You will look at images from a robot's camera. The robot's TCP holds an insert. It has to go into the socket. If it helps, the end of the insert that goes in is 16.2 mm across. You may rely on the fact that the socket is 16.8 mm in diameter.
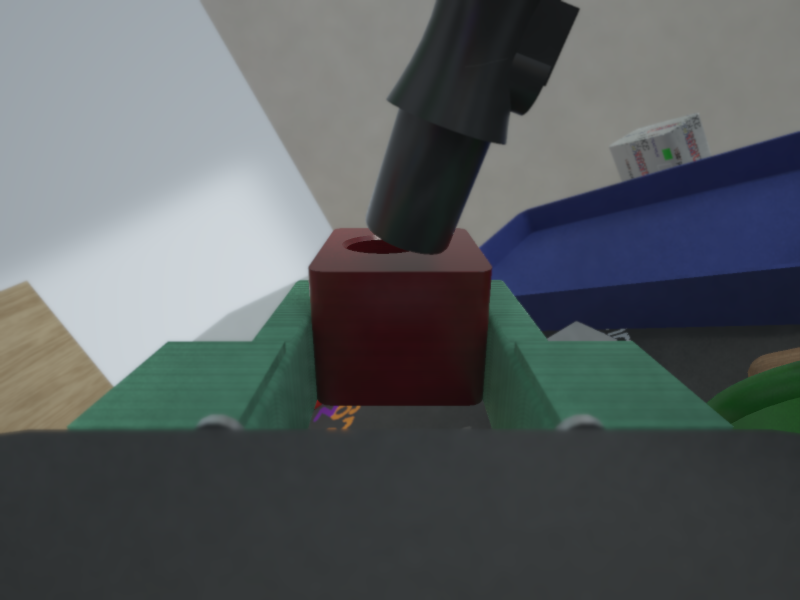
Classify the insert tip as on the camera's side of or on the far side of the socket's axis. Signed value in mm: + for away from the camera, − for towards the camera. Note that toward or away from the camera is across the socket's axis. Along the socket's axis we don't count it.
-16.4

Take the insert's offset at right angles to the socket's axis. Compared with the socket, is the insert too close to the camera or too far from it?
Too close

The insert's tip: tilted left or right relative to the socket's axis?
Left

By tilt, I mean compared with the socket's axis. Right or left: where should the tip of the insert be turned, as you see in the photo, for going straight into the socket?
right

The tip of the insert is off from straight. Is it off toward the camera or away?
away

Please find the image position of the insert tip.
[406, 234]

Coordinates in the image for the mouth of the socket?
[384, 243]

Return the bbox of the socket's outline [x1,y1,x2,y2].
[346, 235, 421, 252]

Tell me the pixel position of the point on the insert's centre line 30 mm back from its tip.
[468, 60]

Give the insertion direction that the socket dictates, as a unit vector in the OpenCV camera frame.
[0.00, 0.94, 0.34]

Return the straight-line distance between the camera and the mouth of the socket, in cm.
10.2 cm

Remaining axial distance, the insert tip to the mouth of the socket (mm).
5.5 mm

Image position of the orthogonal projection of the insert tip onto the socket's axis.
[383, 218]

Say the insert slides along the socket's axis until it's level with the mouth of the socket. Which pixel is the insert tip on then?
[405, 263]

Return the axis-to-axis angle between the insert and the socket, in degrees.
20°
